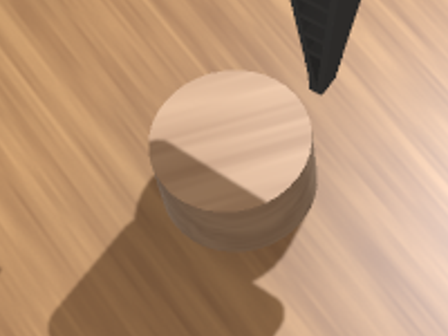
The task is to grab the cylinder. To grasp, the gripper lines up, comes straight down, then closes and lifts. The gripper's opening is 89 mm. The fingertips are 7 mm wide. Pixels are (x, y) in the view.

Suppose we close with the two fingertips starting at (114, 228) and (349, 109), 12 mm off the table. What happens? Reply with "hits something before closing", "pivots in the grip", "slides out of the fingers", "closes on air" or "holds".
holds
